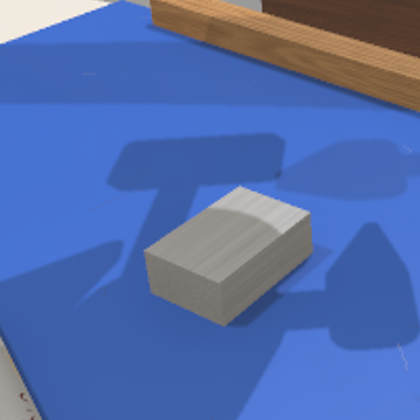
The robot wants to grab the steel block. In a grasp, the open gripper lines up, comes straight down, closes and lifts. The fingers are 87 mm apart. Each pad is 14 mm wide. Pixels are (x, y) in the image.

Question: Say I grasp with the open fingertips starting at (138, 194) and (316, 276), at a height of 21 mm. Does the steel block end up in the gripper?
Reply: No.
